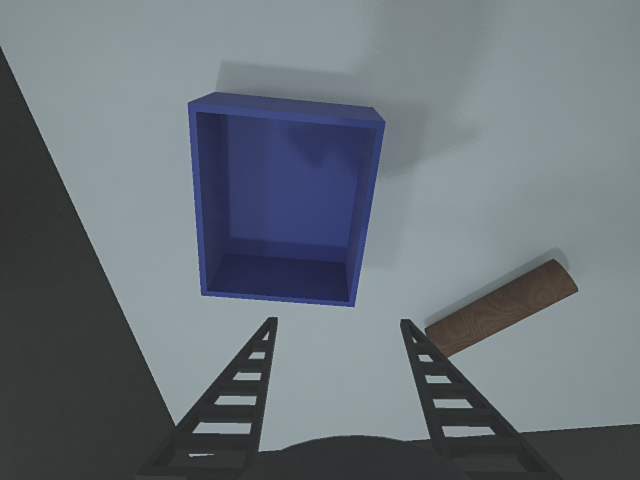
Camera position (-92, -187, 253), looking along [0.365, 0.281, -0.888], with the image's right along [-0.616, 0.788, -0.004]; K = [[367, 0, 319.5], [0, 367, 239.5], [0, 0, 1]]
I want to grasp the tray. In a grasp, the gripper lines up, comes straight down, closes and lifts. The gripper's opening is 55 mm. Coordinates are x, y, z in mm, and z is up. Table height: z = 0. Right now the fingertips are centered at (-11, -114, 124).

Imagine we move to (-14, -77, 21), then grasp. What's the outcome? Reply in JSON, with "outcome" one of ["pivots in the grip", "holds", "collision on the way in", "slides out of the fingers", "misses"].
{"outcome": "holds"}

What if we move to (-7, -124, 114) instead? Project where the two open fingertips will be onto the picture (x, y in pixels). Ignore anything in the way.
(256, 303) and (374, 304)

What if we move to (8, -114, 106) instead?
(260, 320) and (367, 322)
